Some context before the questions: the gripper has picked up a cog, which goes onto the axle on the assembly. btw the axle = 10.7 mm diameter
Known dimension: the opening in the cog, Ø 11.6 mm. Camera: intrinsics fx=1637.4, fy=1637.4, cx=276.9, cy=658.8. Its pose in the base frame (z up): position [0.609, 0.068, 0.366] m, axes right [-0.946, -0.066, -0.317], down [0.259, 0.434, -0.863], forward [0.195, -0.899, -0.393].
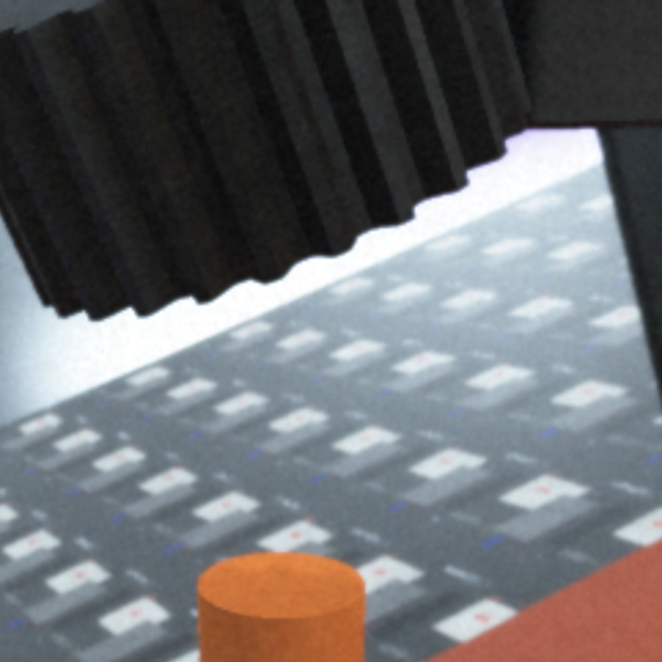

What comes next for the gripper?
Swing the cog's back end 21° to the right and 6° away from the viewer, pivoting on its leading end. Then push it straight on.
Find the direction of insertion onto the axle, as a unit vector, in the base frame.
[0.32, 0.00, -0.95]
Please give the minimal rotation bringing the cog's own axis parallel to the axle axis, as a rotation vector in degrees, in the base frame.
[7, -21, 2]
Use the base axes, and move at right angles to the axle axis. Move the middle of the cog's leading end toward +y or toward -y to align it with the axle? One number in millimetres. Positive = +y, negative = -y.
-0.3
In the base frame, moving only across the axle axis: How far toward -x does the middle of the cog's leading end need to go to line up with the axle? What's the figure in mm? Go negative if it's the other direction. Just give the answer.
0.3
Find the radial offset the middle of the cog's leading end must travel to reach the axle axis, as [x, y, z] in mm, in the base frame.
[-0.3, -0.3, -0.1]
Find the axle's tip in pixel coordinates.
(281, 583)
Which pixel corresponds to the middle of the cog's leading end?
(278, 196)
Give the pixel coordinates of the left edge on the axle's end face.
(197, 583)
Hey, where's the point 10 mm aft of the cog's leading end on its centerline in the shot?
(213, 23)
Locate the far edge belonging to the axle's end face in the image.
(281, 552)
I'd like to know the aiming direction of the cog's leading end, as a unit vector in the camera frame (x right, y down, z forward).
[0.35, 0.80, 0.49]
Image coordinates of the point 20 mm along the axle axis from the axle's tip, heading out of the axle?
(283, 267)
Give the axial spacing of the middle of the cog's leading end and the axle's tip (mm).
24.1
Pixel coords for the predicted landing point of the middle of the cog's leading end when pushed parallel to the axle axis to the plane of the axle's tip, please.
(276, 585)
